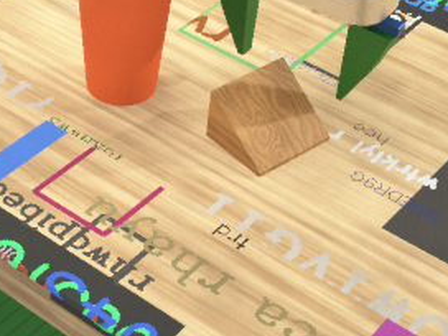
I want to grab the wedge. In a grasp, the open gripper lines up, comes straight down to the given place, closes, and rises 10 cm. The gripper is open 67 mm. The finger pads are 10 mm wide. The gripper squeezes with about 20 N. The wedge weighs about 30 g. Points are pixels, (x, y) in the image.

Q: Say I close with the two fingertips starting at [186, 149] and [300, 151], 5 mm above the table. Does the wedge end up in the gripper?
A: No
